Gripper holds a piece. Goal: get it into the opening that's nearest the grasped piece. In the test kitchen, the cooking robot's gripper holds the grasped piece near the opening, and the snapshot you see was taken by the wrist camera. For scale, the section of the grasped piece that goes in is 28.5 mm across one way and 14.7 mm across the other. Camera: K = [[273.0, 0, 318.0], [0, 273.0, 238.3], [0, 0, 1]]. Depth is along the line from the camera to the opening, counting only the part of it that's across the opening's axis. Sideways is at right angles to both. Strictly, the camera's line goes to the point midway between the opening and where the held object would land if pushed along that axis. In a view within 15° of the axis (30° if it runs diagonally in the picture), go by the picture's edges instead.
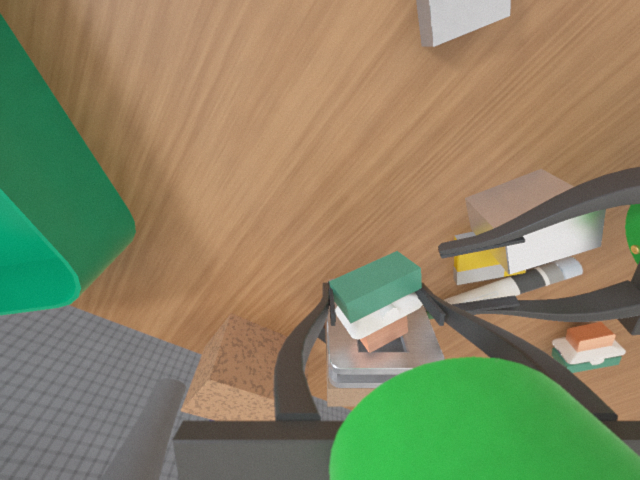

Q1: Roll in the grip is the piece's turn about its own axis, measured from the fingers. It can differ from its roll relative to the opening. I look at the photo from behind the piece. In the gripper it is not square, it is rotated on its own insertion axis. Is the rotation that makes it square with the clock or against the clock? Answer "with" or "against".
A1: with
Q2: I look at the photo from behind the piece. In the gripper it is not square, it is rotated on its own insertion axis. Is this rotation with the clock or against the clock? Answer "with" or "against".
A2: against
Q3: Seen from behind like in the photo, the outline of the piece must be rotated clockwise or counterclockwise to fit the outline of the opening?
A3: clockwise
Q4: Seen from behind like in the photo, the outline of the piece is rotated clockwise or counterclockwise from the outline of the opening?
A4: counterclockwise
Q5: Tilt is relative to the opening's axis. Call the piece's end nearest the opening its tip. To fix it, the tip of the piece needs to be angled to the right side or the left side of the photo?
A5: It needs to be angled to the left side.
